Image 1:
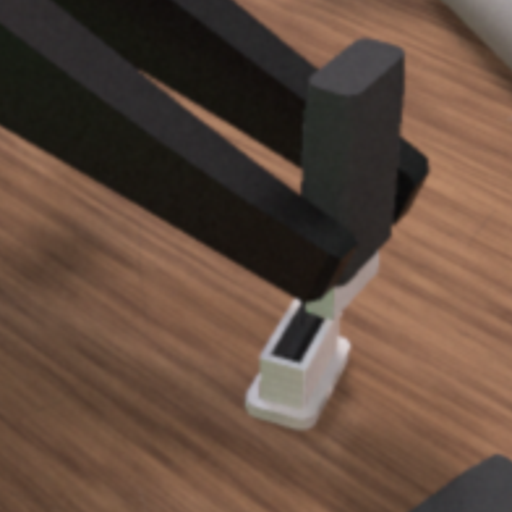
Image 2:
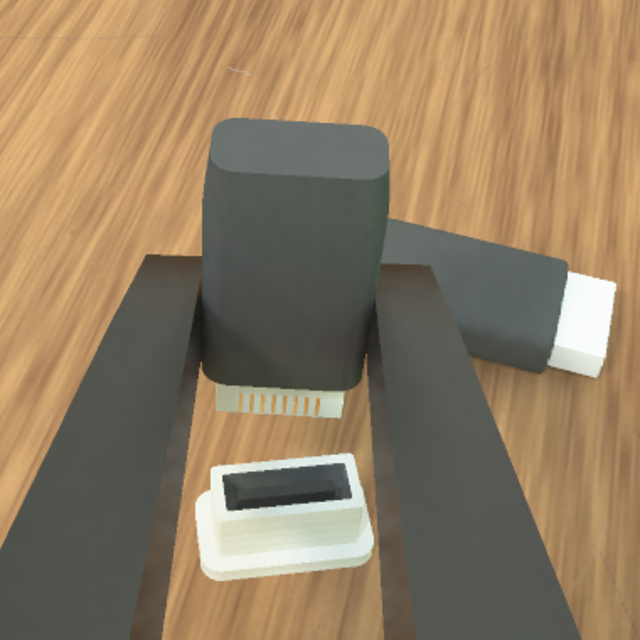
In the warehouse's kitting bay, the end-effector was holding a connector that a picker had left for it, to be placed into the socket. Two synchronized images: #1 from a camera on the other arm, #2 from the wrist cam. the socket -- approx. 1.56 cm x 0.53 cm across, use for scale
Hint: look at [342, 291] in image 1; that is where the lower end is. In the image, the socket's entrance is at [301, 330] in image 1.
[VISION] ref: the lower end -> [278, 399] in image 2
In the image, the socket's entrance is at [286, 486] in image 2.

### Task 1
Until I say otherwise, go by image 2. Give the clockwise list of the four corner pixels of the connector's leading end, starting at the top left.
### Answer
[217, 379], [340, 387], [341, 419], [215, 411]
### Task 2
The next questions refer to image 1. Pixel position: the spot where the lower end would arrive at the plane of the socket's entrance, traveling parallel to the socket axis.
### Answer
[338, 338]
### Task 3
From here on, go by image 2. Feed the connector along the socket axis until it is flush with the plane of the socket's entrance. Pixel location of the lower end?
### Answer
[275, 444]
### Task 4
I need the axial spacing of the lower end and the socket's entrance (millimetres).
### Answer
9.6
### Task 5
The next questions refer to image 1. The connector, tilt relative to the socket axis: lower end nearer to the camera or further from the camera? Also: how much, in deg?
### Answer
1 degree further
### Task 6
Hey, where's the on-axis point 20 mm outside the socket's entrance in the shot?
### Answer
[307, 229]
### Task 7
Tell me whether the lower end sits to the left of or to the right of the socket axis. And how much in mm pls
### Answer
6.1 mm right
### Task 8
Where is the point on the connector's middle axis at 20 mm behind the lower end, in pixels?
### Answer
[349, 185]
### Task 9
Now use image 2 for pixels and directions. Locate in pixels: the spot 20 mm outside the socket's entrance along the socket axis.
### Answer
[295, 387]
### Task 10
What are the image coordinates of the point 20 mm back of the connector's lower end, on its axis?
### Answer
[288, 288]
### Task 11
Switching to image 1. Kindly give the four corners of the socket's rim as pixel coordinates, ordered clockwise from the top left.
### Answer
[302, 299], [332, 307], [300, 363], [269, 355]
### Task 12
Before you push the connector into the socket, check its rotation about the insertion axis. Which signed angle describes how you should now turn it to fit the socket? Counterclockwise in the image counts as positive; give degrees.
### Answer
+10°
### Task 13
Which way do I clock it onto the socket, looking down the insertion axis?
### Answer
Counterclockwise
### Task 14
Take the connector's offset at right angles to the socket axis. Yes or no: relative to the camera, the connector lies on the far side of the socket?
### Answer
No
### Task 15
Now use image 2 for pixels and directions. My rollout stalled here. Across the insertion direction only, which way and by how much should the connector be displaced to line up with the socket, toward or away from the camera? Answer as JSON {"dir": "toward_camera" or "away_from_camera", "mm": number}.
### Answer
{"dir": "toward_camera", "mm": 6.0}
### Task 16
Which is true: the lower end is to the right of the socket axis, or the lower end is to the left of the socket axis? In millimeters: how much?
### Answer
1.8 mm left
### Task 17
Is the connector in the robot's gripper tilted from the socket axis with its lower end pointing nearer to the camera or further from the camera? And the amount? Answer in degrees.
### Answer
0 degrees
